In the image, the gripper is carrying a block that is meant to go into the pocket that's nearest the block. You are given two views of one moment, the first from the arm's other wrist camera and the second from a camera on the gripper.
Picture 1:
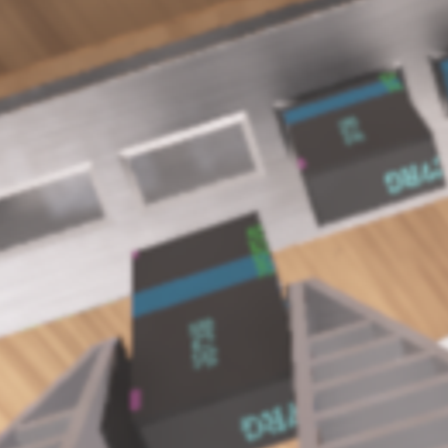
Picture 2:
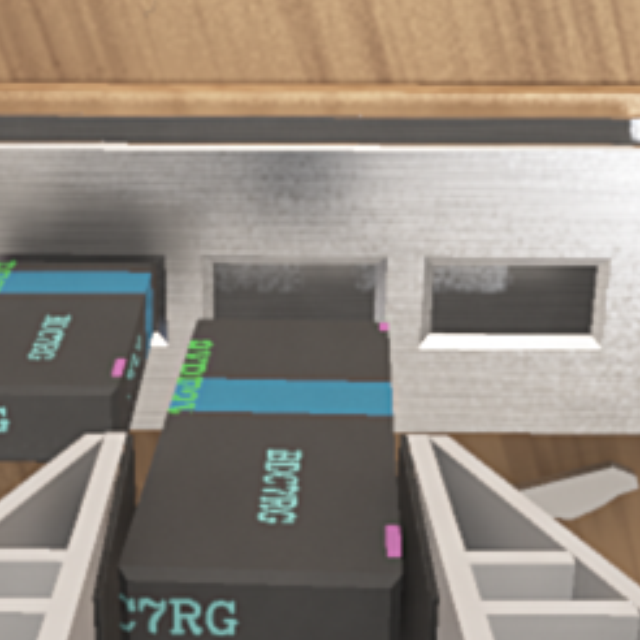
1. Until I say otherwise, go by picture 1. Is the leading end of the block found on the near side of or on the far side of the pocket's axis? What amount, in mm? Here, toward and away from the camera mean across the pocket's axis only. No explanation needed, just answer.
far side, 4.7 mm
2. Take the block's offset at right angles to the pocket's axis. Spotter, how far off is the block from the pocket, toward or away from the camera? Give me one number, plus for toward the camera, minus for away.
-4.7 mm
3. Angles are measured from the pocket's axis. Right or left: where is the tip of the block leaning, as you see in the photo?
left
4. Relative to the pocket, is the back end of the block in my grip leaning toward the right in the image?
Yes
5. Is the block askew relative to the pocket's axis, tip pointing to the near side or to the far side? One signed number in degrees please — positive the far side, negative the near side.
-0.5
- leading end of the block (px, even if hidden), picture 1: (203, 254)
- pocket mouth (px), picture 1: (192, 164)
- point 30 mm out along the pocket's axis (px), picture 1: (191, 215)
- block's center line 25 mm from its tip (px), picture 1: (212, 314)
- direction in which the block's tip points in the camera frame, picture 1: [-0.12, -0.41, 0.91]
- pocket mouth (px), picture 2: (294, 301)
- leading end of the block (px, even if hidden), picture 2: (292, 357)
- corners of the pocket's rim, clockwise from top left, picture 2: (212, 265), (376, 266), (374, 337), (213, 336)
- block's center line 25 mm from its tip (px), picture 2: (281, 444)
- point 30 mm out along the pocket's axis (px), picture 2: (293, 385)
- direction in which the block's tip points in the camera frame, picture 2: [0.06, -0.43, 0.90]
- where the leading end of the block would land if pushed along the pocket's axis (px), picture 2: (293, 263)
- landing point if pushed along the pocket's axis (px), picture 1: (202, 191)
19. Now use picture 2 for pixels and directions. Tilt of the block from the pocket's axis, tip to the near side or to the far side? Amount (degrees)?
far side, 1.2°
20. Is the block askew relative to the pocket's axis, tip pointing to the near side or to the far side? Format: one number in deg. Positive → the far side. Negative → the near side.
1.2
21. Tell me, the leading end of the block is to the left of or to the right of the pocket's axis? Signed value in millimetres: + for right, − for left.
-0.1
